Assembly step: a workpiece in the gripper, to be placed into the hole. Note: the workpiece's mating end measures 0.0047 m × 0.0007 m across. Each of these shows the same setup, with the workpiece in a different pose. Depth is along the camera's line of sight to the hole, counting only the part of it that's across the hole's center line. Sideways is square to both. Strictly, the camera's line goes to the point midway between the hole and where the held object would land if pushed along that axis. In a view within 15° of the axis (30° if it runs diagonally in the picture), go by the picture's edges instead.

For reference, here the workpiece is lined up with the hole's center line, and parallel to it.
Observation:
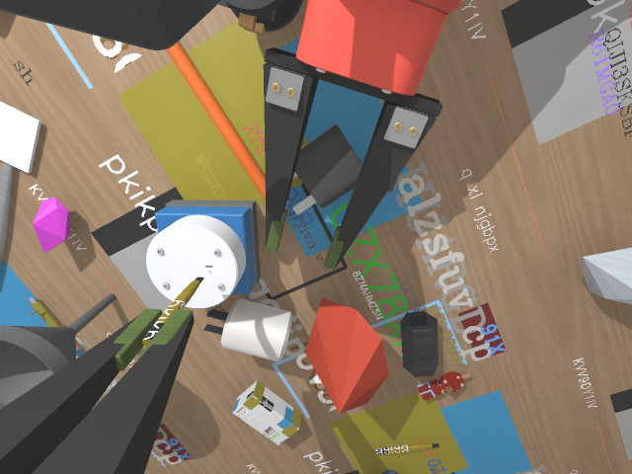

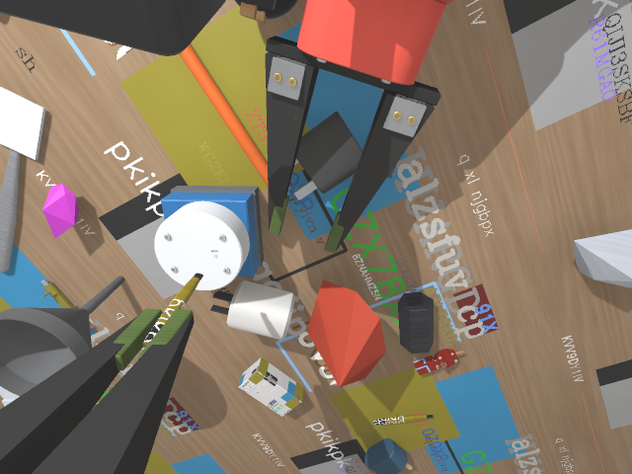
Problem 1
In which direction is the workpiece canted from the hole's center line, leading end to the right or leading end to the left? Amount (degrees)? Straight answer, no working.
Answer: 0°

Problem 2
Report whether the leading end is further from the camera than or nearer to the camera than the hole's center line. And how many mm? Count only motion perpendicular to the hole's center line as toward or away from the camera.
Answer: 1.2 mm further

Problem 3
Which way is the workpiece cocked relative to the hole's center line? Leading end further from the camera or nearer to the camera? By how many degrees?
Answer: 0°
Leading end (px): [199, 274]
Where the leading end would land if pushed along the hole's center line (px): [214, 253]

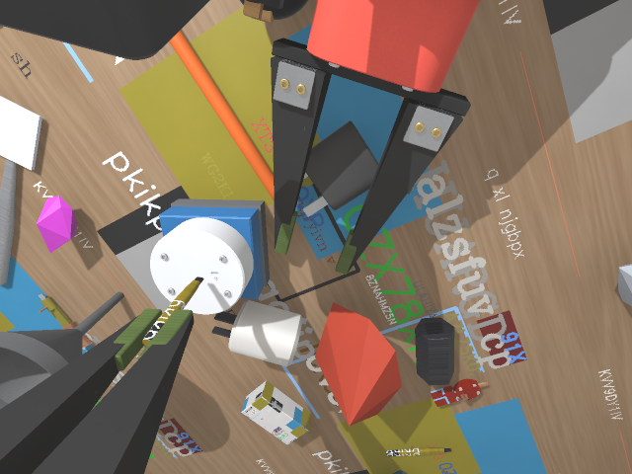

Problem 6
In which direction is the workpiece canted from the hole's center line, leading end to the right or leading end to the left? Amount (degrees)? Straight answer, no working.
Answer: 0°

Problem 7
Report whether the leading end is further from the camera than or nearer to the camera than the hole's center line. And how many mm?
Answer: 4.3 mm further

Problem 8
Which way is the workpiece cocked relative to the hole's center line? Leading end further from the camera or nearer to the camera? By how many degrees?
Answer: 4° further
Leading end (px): [200, 277]
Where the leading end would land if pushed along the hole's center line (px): [204, 272]
